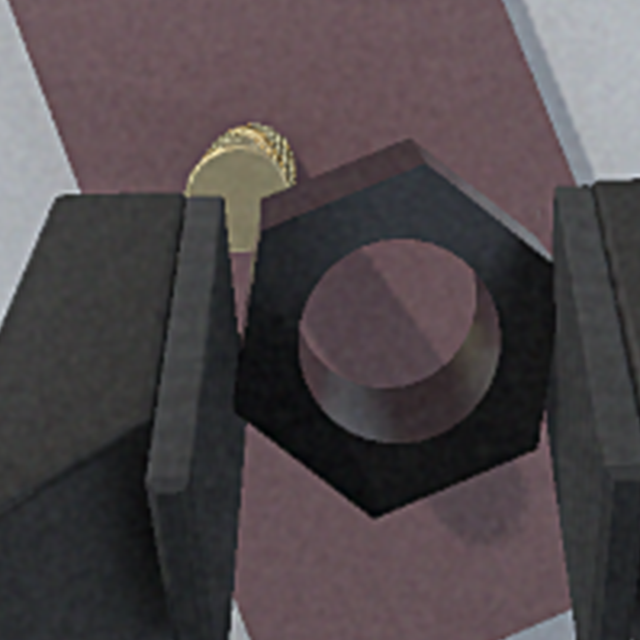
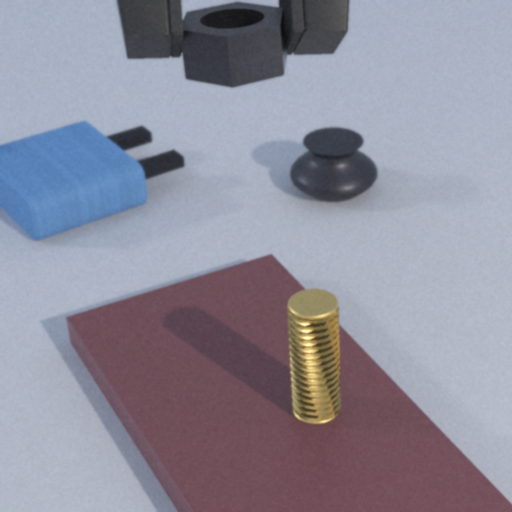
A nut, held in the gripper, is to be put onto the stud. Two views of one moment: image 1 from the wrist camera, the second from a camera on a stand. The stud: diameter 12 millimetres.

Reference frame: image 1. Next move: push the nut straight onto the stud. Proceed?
No. Tilt the nut's rear end 2° to the left and 4° toward the top of the picture, pivoting on its leading end. Move the nut 13.6 mm to the left and 0.5 mm toward the bottom of the picture. Then guide it straight on.

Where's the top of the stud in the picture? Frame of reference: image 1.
(237, 199)

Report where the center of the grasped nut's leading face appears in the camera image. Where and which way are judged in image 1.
(386, 296)

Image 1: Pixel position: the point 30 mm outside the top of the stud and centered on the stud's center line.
(218, 241)

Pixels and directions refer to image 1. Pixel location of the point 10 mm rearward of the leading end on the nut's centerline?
(399, 340)

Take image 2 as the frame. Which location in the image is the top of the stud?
(313, 302)

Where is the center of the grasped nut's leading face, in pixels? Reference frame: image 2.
(237, 68)

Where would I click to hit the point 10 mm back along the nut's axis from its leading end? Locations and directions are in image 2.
(232, 19)

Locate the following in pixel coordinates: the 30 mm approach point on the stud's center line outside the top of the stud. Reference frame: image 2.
(309, 187)

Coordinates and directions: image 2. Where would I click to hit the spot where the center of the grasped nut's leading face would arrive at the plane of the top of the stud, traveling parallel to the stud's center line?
(253, 308)

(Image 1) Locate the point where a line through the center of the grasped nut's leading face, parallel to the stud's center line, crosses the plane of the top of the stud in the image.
(361, 193)

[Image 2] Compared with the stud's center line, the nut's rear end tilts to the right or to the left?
Left

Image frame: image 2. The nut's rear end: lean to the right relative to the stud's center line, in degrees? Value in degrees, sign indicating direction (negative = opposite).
-2

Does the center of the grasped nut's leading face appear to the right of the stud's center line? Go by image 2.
No

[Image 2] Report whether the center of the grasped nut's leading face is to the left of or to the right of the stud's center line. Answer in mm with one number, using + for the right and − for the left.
-13.5
